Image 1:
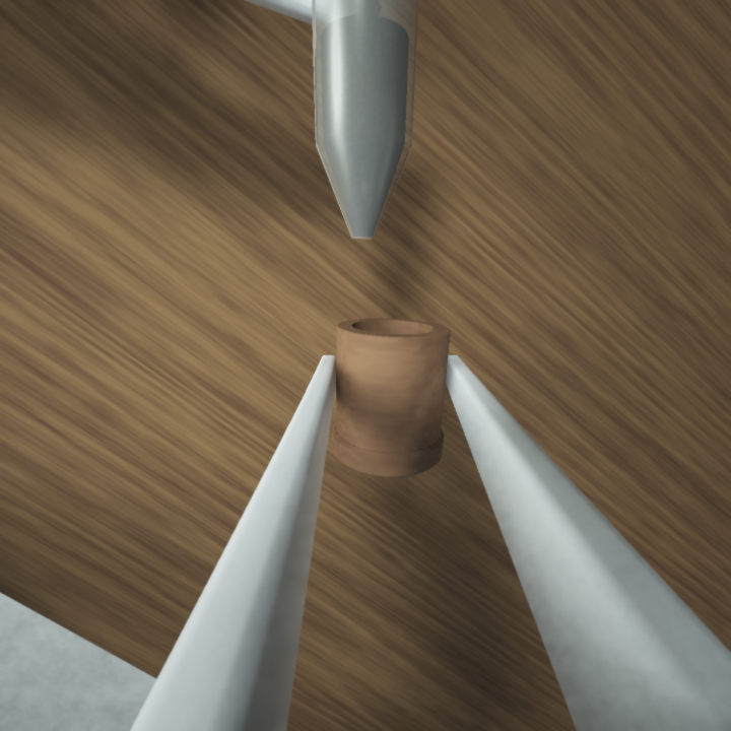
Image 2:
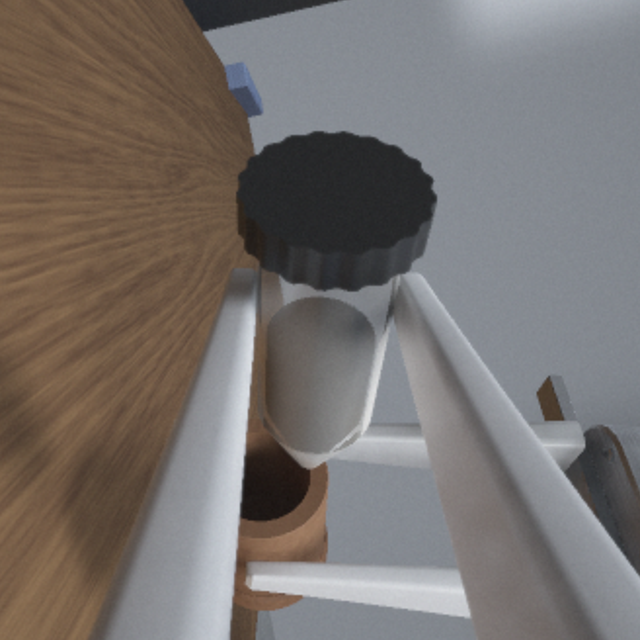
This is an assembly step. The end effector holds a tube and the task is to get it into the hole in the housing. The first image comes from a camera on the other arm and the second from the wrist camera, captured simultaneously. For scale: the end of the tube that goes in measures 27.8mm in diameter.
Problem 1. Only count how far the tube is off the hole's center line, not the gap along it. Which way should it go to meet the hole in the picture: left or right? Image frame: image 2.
Left
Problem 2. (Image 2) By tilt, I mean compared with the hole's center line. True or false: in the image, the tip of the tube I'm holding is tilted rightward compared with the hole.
False
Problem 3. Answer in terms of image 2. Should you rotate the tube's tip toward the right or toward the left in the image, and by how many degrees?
Toward the right, 2°
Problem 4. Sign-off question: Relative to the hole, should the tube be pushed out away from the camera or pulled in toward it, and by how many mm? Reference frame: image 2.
Out away from the camera, 11.8 mm
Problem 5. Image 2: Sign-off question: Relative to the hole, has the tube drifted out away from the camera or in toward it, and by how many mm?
In toward the camera, 11.8 mm
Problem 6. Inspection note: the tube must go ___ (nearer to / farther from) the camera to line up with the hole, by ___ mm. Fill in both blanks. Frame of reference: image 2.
Farther from, 11.8 mm
